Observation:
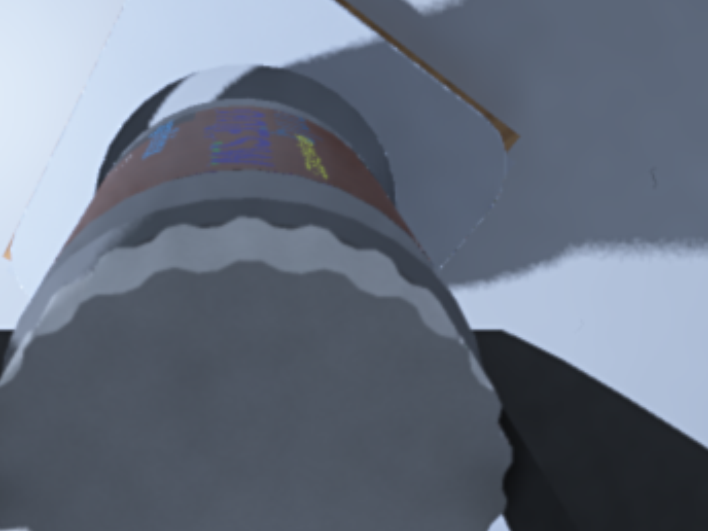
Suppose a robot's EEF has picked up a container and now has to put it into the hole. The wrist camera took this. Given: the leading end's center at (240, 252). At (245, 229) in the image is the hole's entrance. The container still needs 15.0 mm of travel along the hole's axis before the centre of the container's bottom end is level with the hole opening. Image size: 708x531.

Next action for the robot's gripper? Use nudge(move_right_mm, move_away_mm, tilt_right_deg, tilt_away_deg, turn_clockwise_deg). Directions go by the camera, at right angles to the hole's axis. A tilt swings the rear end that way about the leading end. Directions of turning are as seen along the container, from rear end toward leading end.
nudge(1.3, 0.1, 0, 0, 0)
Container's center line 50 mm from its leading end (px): (242, 372)
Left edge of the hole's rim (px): (94, 231)
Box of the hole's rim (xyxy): [93, 64, 397, 359]
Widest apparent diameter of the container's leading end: 275 px
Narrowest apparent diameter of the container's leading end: 260 px
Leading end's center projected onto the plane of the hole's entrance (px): (240, 229)
